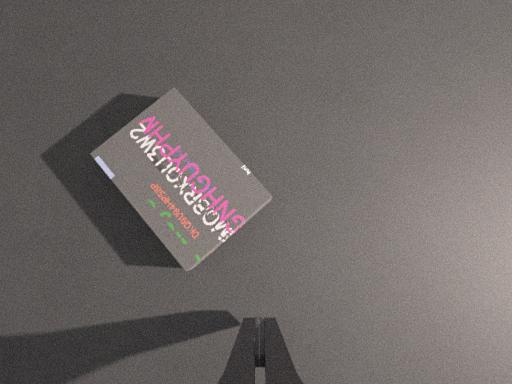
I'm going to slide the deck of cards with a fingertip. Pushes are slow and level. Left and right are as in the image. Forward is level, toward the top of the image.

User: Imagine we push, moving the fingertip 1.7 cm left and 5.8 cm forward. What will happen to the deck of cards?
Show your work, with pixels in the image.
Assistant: The push goes from [259, 322] to [229, 213].
In the image, it goes mostly up.
The center of mass is at [183, 177].
The push's line passes right of the center of mass.
Pushing up, right of the center of mass, turns it counterclockwise.
Answer: It slides, and turns counterclockwise by about 5° (seen from above).
